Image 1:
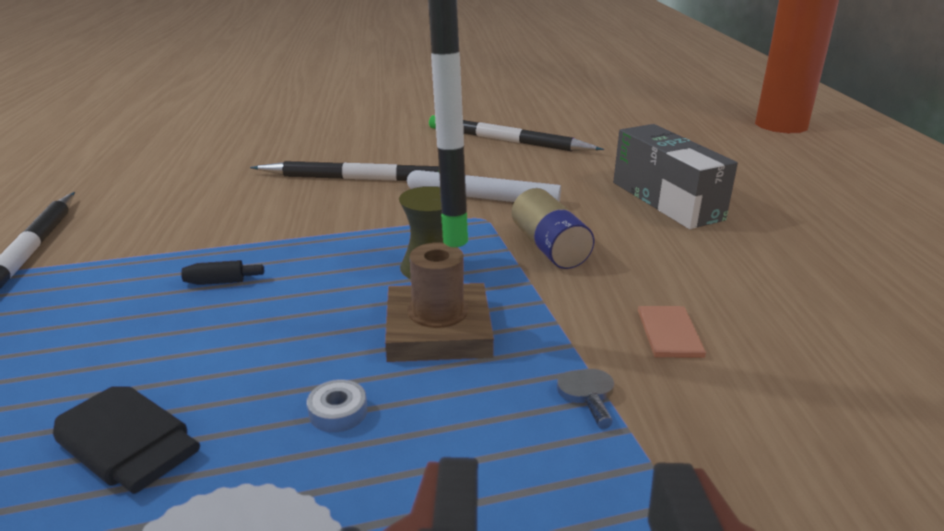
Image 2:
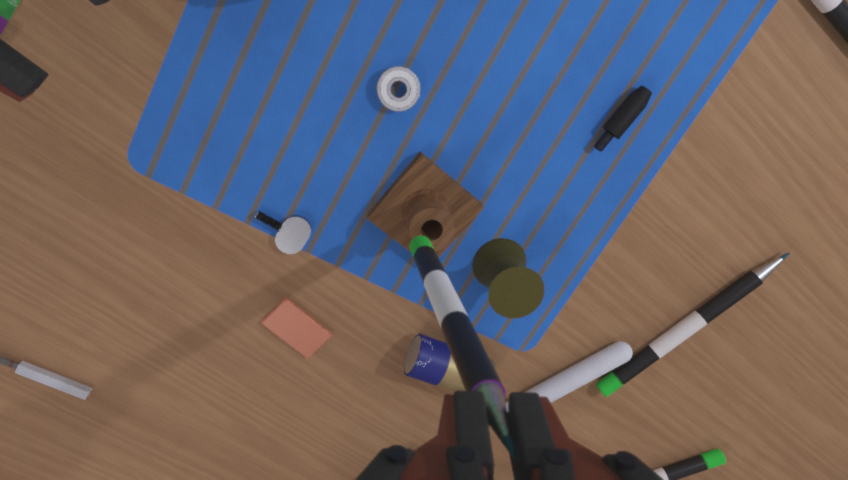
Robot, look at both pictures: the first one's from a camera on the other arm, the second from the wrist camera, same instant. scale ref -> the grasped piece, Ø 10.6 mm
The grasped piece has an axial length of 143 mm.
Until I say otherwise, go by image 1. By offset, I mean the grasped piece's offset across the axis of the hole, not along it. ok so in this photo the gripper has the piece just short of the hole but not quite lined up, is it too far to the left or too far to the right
too far to the right
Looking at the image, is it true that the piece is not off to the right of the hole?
No
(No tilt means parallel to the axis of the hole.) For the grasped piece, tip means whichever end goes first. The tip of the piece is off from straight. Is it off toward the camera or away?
toward
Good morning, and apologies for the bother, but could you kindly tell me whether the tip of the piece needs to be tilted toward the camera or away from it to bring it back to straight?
Away
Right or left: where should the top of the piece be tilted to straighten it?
right
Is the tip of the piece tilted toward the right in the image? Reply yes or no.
yes
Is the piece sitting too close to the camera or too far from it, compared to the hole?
Too close
